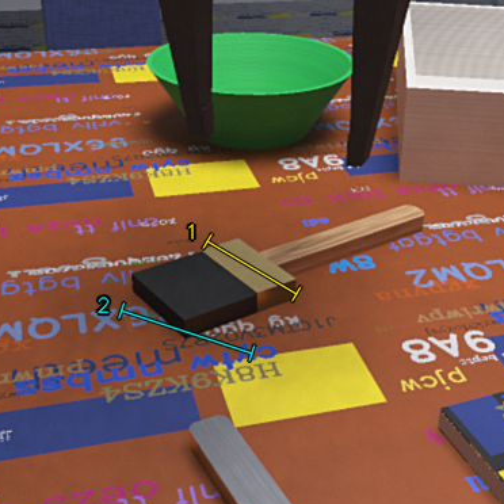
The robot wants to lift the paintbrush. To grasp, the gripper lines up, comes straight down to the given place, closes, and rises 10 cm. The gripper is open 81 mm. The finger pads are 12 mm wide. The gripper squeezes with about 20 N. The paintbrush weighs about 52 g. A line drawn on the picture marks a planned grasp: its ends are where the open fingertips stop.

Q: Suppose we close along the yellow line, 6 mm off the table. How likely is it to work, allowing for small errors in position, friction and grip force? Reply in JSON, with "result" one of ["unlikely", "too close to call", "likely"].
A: {"result": "likely"}
